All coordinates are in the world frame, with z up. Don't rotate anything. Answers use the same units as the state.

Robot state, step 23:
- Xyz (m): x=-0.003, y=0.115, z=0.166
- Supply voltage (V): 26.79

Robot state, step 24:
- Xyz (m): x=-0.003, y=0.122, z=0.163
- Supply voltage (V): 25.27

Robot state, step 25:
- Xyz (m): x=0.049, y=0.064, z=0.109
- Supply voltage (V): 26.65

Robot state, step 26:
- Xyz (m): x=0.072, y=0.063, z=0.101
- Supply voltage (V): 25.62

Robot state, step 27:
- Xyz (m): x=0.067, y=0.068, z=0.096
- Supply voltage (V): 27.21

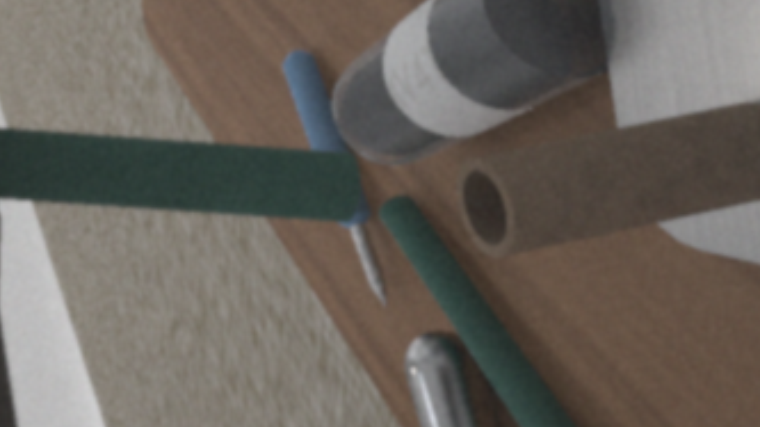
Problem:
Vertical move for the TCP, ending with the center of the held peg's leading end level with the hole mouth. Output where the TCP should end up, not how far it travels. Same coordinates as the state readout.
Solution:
x=0.067, y=0.068, z=0.084
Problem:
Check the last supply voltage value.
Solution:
27.21 V
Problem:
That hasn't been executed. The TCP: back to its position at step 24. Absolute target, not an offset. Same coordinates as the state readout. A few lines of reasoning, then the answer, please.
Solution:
Now at x=0.067, y=0.068, z=0.096
Move by x=-0.070, y=0.054, z=0.067
x: 0.067 - 0.070 = -0.003
y: 0.068 + 0.054 = 0.122
z: 0.096 + 0.067 = 0.163
Final answer: x=-0.003, y=0.122, z=0.163
